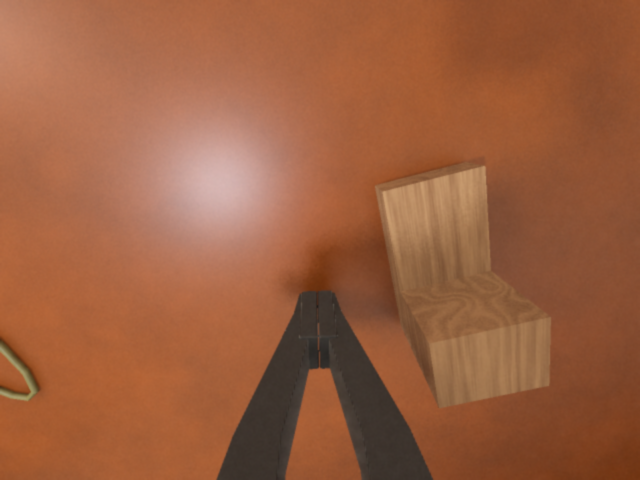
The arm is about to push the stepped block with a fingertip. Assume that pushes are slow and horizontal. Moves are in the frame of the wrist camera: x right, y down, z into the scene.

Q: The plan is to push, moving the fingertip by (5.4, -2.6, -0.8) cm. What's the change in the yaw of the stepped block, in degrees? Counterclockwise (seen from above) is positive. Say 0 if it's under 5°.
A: -30

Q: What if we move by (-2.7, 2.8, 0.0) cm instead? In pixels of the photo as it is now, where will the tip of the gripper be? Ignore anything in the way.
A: (264, 360)

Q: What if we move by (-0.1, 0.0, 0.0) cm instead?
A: (314, 304)

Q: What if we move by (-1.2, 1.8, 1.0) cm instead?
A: (296, 334)
